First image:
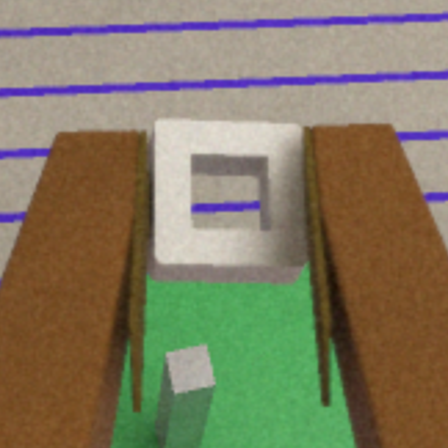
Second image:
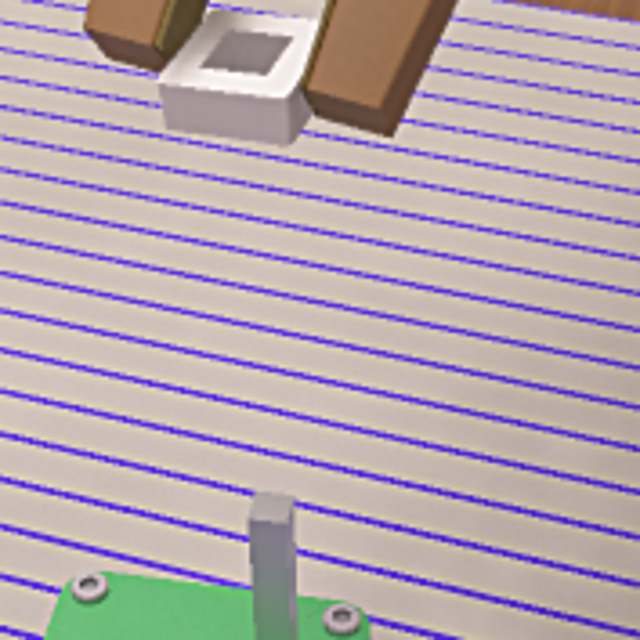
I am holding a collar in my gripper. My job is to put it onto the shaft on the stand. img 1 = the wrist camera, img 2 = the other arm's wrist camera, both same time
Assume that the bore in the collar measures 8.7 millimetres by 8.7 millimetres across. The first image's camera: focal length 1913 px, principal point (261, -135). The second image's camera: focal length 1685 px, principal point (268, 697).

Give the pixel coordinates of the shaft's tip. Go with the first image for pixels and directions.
(190, 368)
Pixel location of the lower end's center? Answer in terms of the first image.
(221, 211)
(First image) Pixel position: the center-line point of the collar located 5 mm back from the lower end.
(228, 196)
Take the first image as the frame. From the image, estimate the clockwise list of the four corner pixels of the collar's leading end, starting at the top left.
(147, 140), (291, 145), (297, 285), (148, 282)
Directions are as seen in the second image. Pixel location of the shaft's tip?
(271, 507)
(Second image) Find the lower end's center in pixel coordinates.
(254, 101)
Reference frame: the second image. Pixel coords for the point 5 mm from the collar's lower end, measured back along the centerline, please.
(248, 63)
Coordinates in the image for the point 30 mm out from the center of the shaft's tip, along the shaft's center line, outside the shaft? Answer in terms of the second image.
(264, 354)
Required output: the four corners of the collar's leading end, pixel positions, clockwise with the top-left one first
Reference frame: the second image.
(219, 57), (343, 71), (291, 148), (163, 131)
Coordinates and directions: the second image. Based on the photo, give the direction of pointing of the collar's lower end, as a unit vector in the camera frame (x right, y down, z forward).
[0.12, 0.63, 0.77]
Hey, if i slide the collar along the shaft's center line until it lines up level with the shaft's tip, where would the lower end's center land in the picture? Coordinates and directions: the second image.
(272, 505)
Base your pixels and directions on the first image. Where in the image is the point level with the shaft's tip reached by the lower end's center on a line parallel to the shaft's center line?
(190, 371)
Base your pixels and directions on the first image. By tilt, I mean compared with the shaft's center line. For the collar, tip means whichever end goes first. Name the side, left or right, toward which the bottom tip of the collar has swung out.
left
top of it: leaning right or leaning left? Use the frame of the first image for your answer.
right
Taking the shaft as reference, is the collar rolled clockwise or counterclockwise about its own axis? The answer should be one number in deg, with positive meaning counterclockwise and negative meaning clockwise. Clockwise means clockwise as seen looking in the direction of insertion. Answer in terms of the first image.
-12
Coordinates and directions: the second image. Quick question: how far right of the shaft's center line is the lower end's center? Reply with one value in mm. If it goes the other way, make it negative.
0.2
